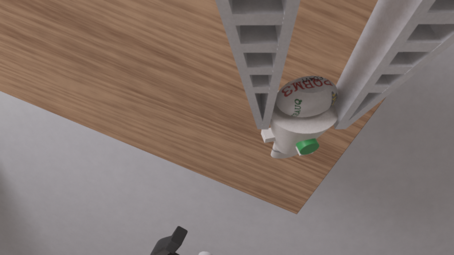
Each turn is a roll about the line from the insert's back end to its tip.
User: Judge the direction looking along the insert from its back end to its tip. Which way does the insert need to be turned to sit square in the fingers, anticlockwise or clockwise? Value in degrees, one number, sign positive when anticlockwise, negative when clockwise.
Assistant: -14
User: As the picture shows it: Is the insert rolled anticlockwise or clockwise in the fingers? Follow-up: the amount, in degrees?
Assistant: anticlockwise, 14°
